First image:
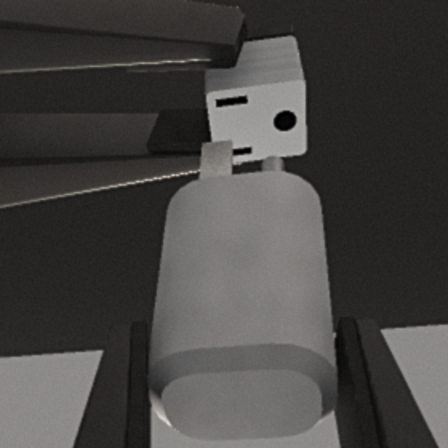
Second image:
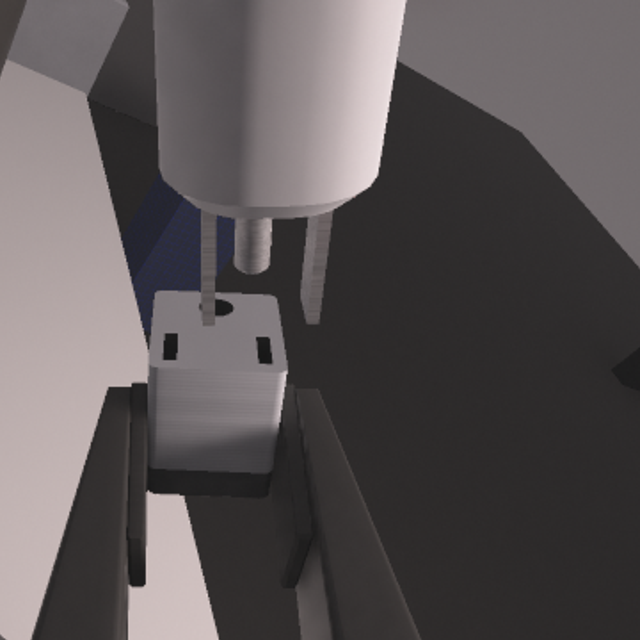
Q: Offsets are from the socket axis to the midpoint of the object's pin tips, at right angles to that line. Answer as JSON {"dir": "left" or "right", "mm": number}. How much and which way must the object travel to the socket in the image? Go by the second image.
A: {"dir": "left", "mm": 4.7}
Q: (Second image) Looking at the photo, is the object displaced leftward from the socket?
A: No
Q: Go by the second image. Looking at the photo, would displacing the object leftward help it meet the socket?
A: Yes
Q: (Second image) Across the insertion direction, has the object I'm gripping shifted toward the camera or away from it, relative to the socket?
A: It has shifted toward the camera.
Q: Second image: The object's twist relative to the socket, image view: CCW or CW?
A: CCW
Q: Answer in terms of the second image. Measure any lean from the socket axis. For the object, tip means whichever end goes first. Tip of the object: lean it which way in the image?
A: Left
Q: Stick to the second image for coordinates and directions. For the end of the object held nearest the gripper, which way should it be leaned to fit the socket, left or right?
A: right
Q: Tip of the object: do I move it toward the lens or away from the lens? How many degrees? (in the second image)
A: Toward the lens, 4°
